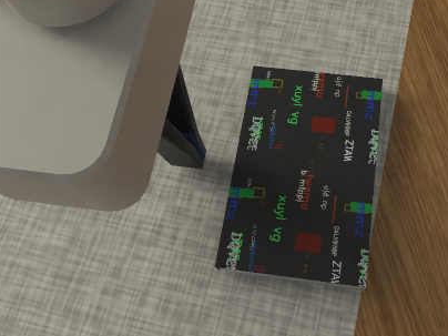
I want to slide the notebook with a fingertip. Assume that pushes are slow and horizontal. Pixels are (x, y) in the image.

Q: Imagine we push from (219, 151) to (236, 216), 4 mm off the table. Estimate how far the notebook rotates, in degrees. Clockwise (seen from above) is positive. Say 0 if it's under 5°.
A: -12

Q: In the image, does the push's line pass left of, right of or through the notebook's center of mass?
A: Left of it

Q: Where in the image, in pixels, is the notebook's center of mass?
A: (304, 169)

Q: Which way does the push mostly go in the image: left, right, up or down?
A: down
